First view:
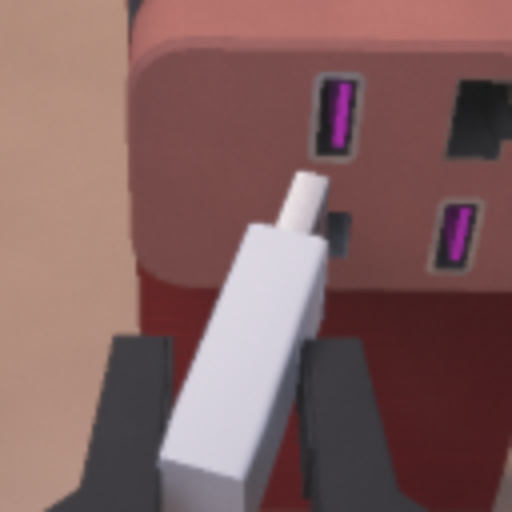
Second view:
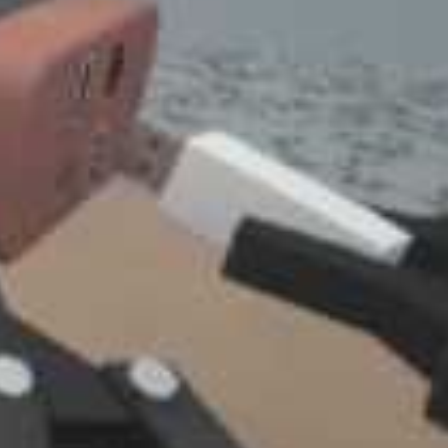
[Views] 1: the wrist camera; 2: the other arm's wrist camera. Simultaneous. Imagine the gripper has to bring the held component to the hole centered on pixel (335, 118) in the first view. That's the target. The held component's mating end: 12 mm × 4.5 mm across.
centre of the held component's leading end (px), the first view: (311, 205)
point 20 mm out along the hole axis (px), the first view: (349, 205)
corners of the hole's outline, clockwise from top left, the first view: (321, 78), (358, 79), (349, 156), (314, 156)
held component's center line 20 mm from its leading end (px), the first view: (269, 319)
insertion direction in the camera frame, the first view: [0.01, -0.66, 0.76]
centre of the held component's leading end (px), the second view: (130, 139)
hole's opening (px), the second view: (83, 90)
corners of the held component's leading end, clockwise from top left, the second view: (135, 113), (149, 110), (126, 164), (112, 168)
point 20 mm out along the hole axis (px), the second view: (190, 115)
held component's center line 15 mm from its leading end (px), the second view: (200, 179)
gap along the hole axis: 12 mm
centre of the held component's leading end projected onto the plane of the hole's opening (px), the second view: (70, 124)
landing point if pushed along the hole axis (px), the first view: (306, 156)

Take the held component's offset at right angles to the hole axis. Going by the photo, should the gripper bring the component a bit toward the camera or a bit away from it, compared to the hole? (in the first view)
A bit toward the camera, 6 mm.

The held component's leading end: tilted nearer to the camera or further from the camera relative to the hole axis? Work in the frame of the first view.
nearer
